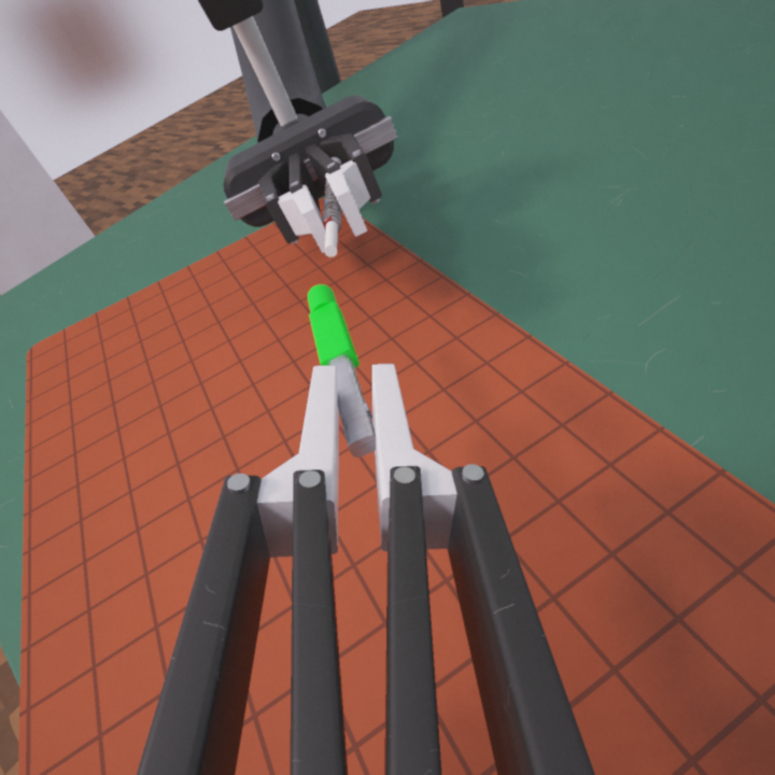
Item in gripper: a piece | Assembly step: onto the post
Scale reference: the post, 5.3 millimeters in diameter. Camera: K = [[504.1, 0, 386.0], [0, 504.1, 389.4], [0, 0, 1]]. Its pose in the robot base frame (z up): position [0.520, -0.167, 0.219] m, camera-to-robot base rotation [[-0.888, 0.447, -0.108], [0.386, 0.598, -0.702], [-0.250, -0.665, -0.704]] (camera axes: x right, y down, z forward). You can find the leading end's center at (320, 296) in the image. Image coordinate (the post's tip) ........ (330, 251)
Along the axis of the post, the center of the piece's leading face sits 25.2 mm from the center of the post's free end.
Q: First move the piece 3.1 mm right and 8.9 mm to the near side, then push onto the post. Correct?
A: No. Tilt the piece's tail end 9° left and 4° to the far side, pivoting on its leading end. Then make that move, and guide it straight on.

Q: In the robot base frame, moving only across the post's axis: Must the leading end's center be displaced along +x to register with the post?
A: no

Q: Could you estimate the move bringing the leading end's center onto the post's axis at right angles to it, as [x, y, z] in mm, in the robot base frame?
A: [-6.2, 1.1, 7.0]

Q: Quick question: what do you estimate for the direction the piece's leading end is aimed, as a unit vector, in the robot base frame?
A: [-0.14, -0.98, -0.12]

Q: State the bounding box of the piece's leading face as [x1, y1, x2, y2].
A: [307, 284, 334, 308]

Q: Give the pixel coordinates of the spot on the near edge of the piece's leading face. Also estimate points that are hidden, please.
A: (321, 284)

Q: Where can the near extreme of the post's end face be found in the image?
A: (331, 245)

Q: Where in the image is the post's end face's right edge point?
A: (336, 251)

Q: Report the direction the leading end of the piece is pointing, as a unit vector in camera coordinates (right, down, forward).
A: [-0.23, -0.57, 0.79]

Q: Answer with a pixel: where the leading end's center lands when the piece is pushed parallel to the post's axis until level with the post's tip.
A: (322, 269)
